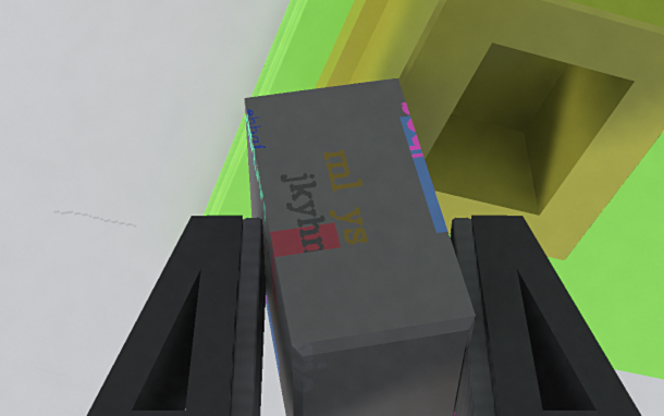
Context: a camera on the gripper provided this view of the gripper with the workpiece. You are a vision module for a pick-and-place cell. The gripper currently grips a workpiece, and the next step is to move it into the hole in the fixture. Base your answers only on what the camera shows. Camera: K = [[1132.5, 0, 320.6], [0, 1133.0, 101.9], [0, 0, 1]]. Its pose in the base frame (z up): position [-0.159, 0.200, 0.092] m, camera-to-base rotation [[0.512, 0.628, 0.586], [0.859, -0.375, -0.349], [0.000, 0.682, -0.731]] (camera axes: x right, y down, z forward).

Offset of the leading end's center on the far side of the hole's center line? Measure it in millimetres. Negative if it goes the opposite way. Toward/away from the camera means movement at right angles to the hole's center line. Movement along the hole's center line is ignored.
-3

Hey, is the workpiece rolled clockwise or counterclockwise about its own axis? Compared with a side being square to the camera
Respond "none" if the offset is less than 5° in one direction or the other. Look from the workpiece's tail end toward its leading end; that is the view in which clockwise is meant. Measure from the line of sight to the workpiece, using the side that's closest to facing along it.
clockwise

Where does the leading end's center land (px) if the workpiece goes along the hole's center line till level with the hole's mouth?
x=319, y=131

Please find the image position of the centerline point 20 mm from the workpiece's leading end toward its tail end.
x=368, y=353

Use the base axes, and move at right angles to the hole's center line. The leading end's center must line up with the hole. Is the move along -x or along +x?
+x

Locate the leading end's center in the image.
x=319, y=153

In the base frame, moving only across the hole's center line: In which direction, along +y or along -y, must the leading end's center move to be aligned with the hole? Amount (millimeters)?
+y, 15 mm

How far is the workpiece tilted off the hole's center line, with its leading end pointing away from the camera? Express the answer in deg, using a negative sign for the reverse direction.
-5

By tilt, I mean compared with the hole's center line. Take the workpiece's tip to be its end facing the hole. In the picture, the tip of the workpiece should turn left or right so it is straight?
right

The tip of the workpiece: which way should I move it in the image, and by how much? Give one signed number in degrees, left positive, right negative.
-10°

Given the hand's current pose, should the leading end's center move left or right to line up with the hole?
right

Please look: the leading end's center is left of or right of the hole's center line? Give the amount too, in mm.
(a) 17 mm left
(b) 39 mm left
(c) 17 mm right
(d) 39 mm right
a

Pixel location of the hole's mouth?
x=517, y=135

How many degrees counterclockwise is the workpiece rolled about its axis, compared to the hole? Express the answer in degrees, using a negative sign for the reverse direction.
19

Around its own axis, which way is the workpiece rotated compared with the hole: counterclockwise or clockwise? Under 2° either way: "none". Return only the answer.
counterclockwise

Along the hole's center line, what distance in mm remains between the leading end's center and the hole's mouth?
3 mm

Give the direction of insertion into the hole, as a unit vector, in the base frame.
[0.00, 0.00, -1.00]

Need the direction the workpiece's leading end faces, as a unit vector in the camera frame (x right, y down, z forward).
[-0.18, -0.72, 0.67]

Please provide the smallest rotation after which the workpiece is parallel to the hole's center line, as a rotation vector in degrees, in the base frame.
[7, -9, 0]

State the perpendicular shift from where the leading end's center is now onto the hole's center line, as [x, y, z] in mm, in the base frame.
[9.3, 14.8, 0.0]

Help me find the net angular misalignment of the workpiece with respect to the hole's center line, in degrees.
11°
